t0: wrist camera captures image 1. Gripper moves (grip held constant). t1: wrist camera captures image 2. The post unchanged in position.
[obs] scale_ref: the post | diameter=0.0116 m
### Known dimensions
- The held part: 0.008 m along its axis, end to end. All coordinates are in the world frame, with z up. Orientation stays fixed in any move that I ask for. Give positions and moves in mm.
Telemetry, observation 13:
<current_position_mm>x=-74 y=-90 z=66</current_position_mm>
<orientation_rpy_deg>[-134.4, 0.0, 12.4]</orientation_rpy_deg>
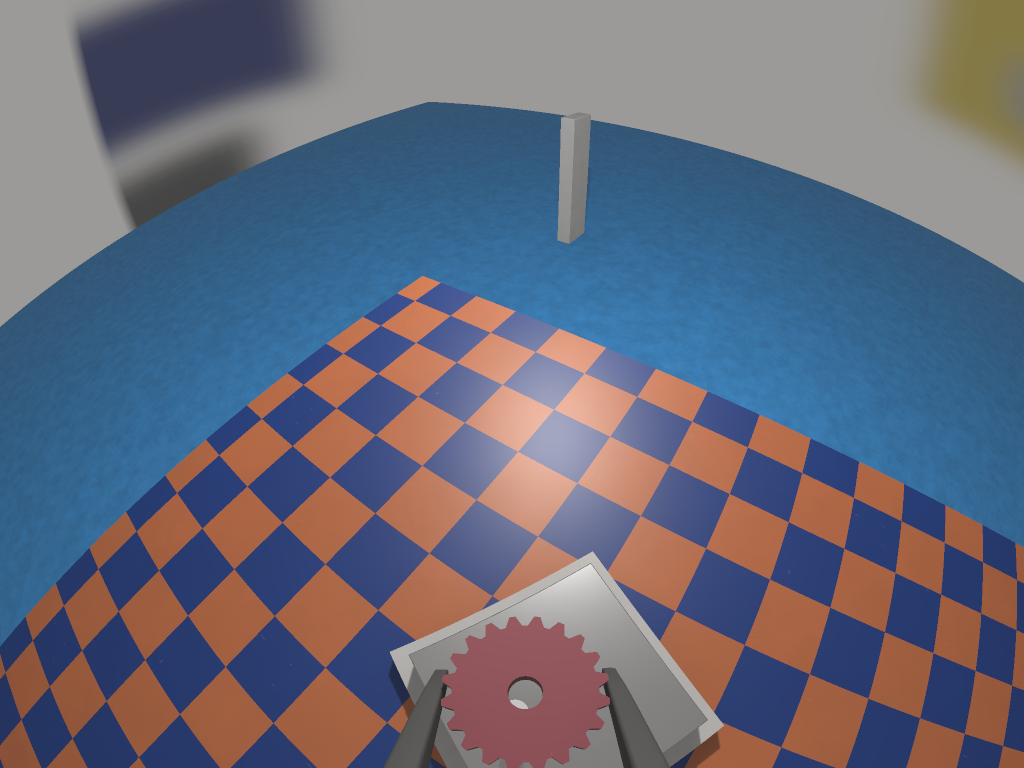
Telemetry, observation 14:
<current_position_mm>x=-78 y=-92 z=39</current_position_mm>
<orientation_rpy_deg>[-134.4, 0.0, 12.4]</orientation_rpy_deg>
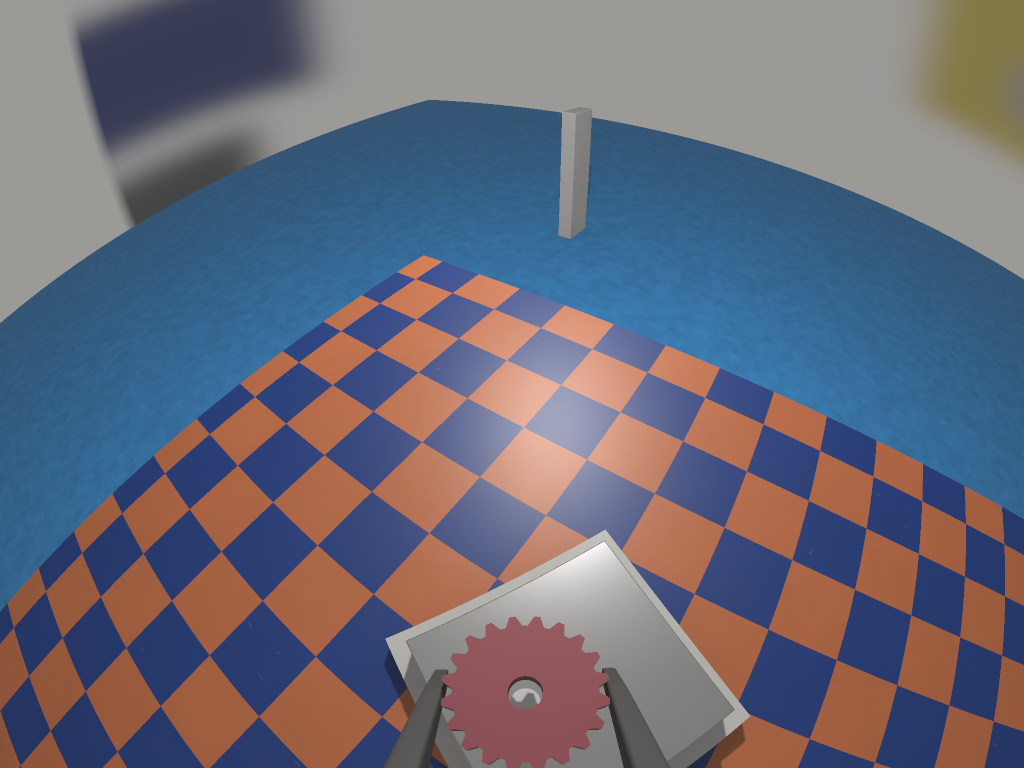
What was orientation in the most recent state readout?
[-134.4, 0.0, 12.4]

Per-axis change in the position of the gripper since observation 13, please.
x=-4 y=-2 z=-27

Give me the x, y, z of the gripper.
x=-78 y=-92 z=39

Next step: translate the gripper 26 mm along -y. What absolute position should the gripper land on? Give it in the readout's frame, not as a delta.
x=-78 y=-118 z=39
